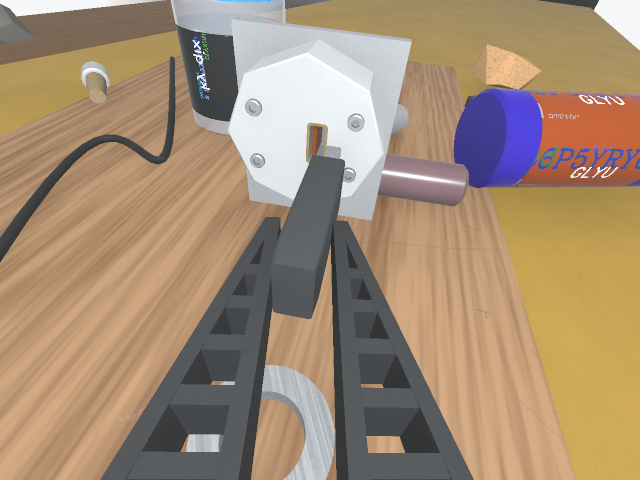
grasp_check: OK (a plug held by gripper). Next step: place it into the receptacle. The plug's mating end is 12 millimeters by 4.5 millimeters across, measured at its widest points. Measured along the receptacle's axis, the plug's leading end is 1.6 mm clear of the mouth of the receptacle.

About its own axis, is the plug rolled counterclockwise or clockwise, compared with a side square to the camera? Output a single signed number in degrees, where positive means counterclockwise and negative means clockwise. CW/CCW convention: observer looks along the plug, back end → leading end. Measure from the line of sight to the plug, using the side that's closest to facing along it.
+9.9
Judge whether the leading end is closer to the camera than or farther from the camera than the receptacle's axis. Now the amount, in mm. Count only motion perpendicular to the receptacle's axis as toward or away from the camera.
farther, 3.2 mm
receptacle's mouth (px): (316, 144)
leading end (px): (332, 163)
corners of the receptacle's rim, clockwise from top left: (309, 125), (325, 127), (322, 163), (308, 160)
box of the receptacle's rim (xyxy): [308, 125, 325, 163]
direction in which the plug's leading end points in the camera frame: [0.16, -0.65, 0.74]
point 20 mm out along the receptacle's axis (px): (302, 177)
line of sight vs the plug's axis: 30.5°
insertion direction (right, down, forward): [0.16, -0.65, 0.74]
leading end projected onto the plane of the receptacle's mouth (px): (333, 160)
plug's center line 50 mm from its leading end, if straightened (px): (296, 280)
